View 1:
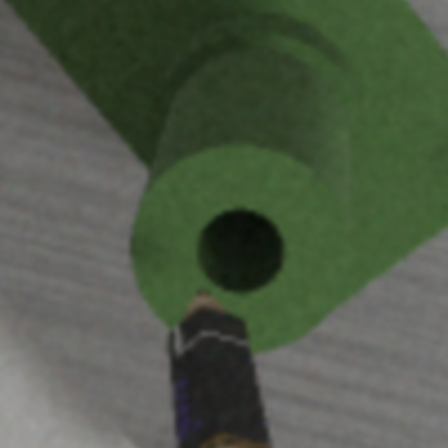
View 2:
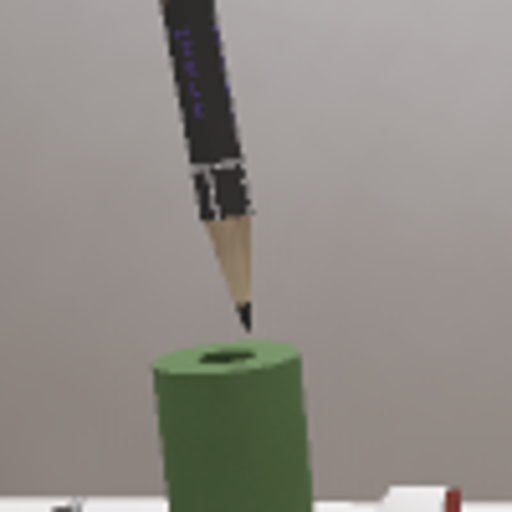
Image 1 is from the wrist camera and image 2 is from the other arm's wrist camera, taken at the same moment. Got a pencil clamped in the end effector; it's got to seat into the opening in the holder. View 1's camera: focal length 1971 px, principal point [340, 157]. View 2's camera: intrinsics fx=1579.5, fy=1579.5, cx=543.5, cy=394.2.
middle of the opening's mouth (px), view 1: [240, 251]
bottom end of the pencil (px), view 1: [202, 293]
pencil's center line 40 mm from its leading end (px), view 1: [223, 434]
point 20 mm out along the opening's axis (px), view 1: [230, 320]
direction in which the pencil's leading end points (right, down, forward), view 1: [-0.11, -0.22, 0.97]
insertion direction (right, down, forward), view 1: [0.00, -0.28, 0.96]
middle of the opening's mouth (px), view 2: [226, 356]
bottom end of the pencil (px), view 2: [248, 331]
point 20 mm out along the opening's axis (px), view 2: [212, 229]
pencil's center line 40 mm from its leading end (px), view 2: [199, 68]
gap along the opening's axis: 0.43 cm
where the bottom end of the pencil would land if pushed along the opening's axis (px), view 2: [251, 358]
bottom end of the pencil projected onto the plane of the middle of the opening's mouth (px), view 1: [204, 278]

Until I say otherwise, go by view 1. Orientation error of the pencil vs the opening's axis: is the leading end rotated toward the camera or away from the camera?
away

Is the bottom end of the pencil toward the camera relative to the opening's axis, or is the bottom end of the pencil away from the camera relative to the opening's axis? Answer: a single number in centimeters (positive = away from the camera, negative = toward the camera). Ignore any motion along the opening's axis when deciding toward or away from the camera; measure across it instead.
+0.36

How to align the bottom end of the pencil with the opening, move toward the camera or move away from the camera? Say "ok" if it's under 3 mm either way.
toward

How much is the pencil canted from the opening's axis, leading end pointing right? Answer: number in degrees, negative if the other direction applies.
-6

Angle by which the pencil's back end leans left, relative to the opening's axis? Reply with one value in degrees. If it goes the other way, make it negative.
-6

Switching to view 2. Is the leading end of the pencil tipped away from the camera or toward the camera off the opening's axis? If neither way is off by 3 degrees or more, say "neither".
toward

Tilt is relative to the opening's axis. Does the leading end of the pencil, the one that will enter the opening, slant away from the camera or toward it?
toward

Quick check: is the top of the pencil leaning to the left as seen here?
Yes.

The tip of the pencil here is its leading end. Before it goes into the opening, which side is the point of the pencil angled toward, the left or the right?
It's angled toward the right.
